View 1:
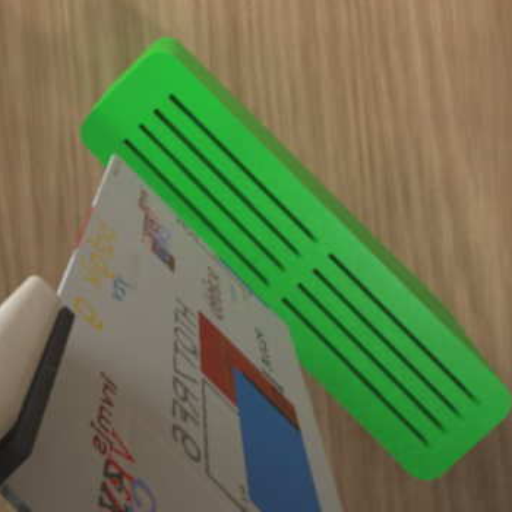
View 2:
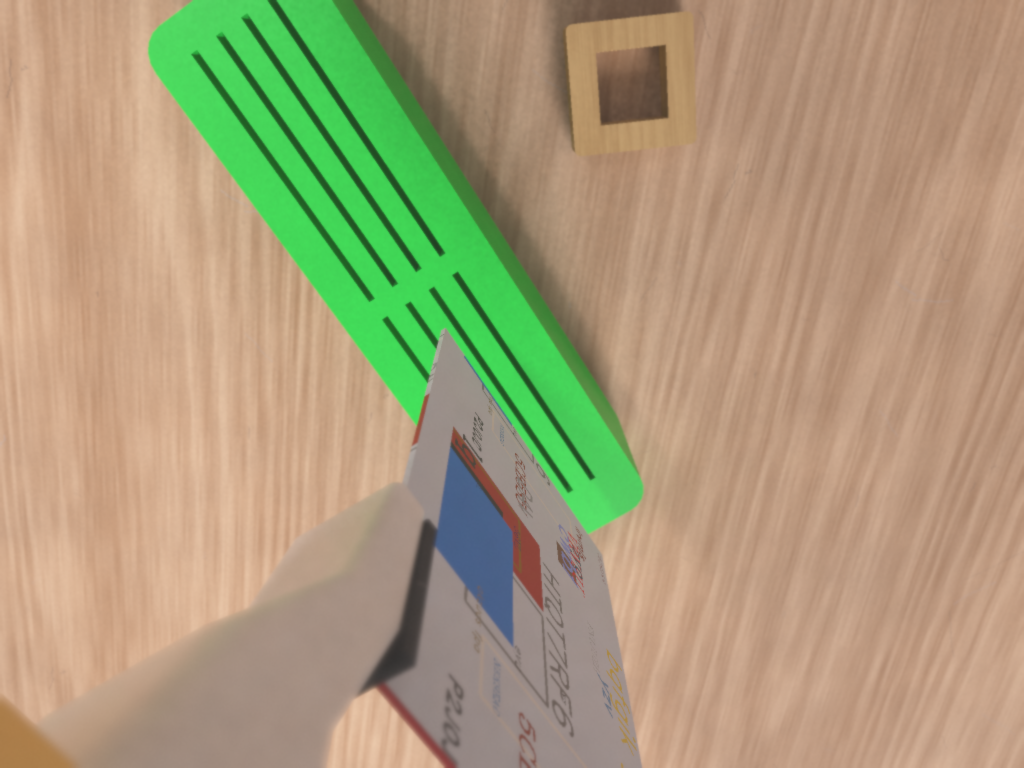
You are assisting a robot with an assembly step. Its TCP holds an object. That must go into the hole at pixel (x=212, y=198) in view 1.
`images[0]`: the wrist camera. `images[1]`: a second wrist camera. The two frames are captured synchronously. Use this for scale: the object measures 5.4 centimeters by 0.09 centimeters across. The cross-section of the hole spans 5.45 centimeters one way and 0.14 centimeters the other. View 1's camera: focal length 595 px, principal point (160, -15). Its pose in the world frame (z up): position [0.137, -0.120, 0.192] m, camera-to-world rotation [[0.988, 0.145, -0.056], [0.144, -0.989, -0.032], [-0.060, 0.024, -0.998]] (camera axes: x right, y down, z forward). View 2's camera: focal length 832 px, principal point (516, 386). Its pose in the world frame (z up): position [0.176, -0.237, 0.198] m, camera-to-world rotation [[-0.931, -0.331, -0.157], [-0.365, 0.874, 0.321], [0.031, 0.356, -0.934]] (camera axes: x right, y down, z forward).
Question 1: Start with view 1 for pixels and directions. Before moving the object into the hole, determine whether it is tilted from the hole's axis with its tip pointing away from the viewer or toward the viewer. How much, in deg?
Away, 1 deg
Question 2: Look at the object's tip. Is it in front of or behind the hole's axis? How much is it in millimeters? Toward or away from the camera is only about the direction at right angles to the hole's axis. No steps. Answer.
In front, 0.2 mm
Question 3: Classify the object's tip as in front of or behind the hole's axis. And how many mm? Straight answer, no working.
In front, 0.2 mm
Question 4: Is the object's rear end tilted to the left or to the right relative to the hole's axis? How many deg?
Right, 1 deg
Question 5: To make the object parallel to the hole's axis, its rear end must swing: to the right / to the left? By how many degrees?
Left, 1 deg
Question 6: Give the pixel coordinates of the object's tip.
(199, 239)
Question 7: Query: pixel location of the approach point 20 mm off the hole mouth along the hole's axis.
(215, 231)
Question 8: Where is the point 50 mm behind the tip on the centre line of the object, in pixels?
(209, 398)
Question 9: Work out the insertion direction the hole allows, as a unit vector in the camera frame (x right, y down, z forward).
[0.06, -0.02, 1.00]
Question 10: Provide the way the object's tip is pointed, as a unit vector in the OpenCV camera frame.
[0.04, -0.01, 1.00]
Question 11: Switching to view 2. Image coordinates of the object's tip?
(526, 448)
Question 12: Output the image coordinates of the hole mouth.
(504, 395)
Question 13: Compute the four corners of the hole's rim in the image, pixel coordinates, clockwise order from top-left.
(430, 293), (436, 290), (571, 487), (565, 490)
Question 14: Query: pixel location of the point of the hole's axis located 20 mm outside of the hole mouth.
(506, 434)
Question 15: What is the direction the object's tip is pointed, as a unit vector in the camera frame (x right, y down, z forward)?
[-0.01, -0.36, 0.93]
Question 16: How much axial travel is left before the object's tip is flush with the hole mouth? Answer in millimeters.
24.6 mm
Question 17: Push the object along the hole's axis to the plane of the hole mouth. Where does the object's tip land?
(521, 398)
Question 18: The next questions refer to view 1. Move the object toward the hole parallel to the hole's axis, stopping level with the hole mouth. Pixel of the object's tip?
(199, 197)
